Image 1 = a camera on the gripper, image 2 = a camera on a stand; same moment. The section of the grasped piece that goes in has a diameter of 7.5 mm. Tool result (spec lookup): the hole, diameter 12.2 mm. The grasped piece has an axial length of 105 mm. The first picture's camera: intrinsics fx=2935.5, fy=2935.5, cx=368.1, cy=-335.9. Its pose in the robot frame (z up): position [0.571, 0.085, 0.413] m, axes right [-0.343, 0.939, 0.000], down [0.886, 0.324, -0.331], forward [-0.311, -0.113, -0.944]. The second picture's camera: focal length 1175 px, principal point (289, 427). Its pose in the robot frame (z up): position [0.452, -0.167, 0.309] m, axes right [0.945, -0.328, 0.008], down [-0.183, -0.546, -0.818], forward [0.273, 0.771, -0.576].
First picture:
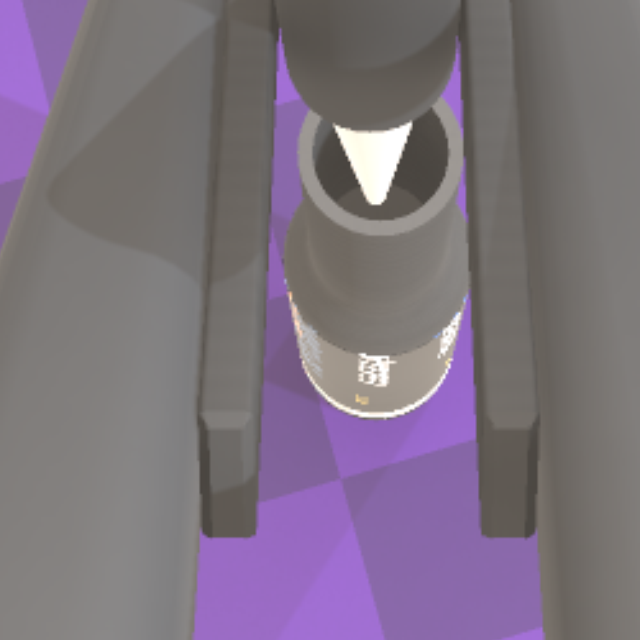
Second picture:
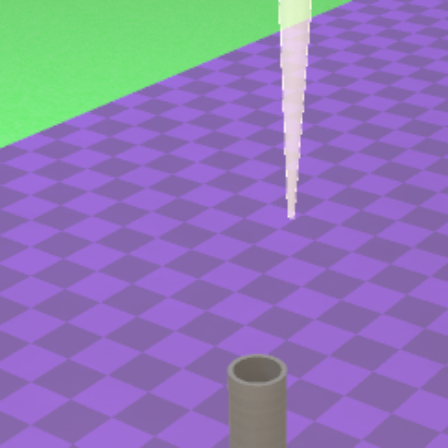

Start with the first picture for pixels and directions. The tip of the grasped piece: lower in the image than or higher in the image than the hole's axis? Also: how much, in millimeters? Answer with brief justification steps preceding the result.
Bottom at (375, 195), hole at (380, 152)
Gap along the axis ≈ 38.8 mm
Pushed straight in, it lands at (374, 265)
Its miss has a component of 113.2 px toward the bottom of the picture
Scale that way ≈ 11.28 px/mm
Offset = 113.2 / 11.28 = 10.0 mm
Answer: lower, 10.0 mm
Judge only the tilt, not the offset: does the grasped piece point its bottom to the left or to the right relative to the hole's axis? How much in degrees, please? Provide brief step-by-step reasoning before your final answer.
Bottom at (375, 195)
50 mm back along its center line: (370, 65)
If it were straight, that would be at (377, 61)
The difference has a component of 6.8 px to the left
At about 16.68 px/mm, that's 6.8 / 16.68 = 0.4 mm
Its top leans asin(0.4 / 50) = 0° that way
Answer: 0°
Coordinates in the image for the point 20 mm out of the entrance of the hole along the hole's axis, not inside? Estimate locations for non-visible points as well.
(381, 110)
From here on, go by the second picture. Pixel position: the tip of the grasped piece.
(291, 217)
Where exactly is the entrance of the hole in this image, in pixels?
(257, 369)
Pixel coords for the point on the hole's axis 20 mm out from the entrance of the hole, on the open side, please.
(256, 299)
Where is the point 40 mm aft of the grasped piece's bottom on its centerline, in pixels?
(294, 47)
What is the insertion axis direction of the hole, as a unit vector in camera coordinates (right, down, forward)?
[-0.01, 0.82, 0.58]
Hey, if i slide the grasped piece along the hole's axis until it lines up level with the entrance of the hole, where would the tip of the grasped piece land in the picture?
(289, 357)
